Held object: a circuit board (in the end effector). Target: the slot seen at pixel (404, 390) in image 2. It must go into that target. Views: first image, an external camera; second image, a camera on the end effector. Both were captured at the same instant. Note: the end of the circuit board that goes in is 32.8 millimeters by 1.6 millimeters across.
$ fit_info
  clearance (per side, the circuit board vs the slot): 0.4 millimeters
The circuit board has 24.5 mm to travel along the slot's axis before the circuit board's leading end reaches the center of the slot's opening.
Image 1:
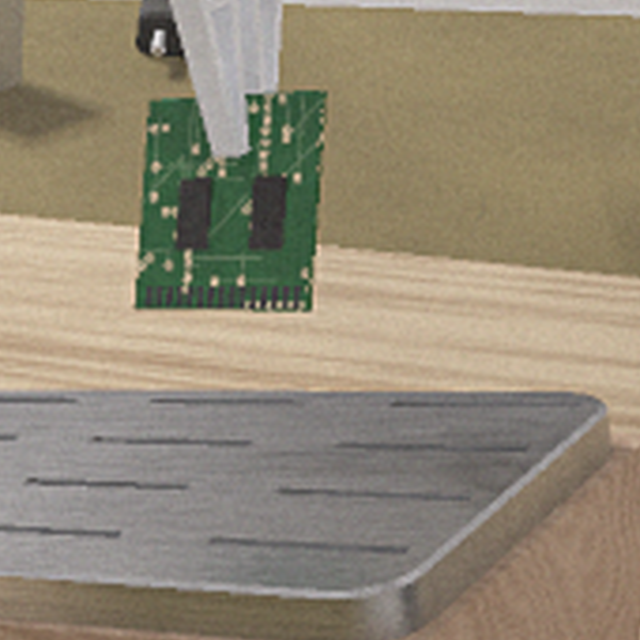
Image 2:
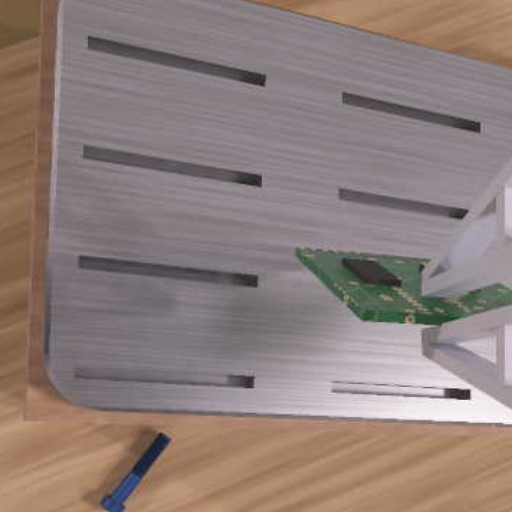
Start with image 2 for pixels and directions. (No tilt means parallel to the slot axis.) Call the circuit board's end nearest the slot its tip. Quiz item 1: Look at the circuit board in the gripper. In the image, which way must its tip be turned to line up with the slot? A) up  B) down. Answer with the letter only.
B

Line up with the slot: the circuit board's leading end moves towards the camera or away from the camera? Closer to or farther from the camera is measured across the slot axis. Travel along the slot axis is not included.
Away

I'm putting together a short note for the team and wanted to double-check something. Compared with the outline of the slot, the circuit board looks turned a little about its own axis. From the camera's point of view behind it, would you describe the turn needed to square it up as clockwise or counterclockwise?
Clockwise

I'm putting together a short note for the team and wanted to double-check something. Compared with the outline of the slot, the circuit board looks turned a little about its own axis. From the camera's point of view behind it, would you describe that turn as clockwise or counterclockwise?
Counterclockwise

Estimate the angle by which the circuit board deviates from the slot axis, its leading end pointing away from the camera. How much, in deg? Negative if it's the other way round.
8

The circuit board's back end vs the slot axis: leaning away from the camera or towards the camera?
Towards
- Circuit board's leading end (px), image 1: (220, 310)
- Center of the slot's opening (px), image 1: (227, 401)
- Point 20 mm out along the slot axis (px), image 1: (207, 296)
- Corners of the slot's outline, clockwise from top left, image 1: (146, 403), (153, 398), (312, 400), (305, 404)
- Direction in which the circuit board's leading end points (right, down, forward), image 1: [-0.07, 1.00, 0.00]
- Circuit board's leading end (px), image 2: (382, 258)
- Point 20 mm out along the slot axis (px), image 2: (449, 388)
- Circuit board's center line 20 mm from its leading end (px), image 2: (426, 290)
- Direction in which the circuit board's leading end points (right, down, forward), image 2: [-0.35, -0.42, 0.84]
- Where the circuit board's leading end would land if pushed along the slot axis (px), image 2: (333, 278)
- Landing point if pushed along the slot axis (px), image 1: (246, 448)

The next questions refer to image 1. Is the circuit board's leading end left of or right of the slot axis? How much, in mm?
1.7 mm right

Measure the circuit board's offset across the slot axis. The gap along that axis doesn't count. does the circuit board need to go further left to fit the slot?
yes
